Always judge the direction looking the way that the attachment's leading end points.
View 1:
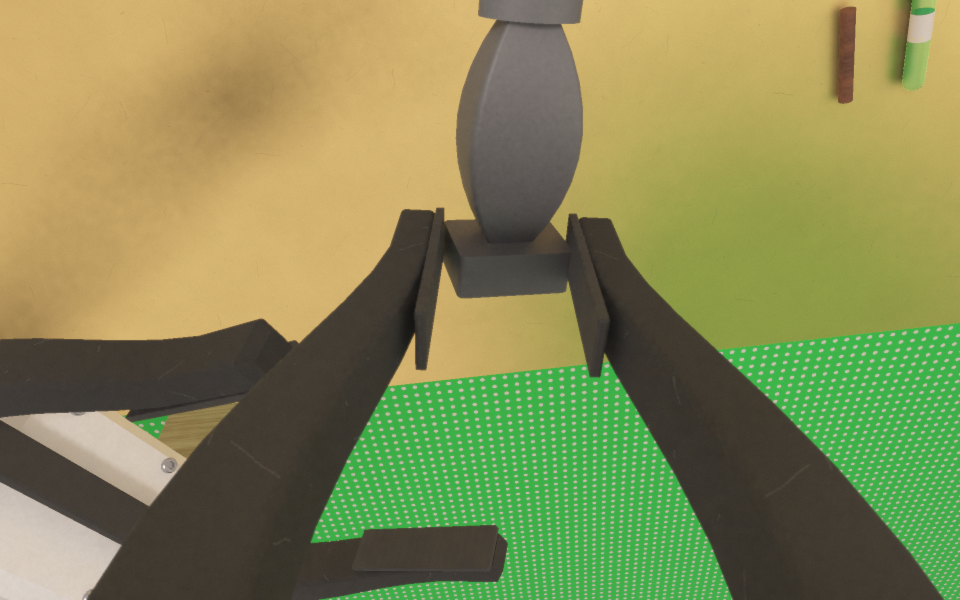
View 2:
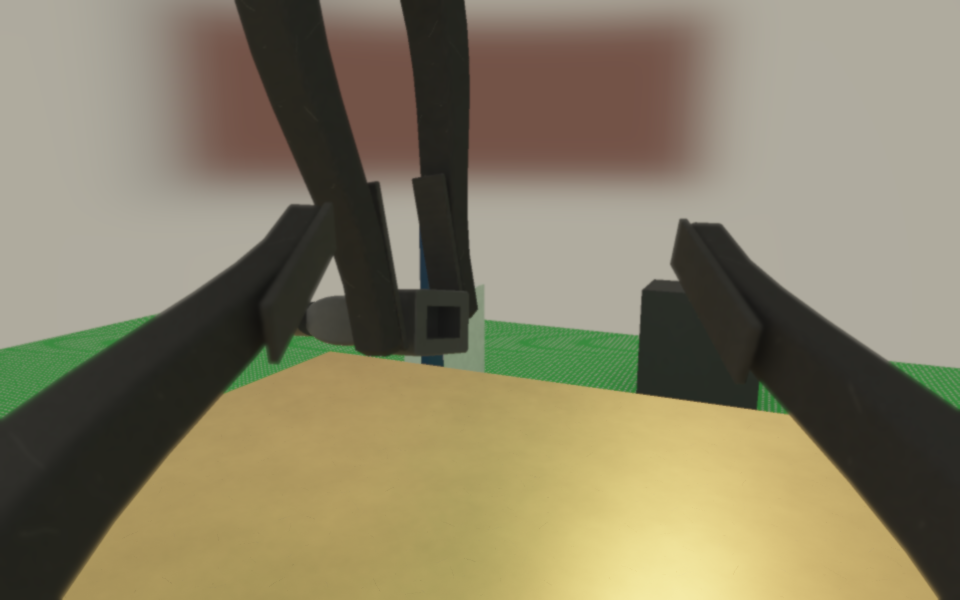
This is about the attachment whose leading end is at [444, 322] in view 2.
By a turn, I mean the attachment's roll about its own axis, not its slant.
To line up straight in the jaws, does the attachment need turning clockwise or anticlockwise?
Clockwise
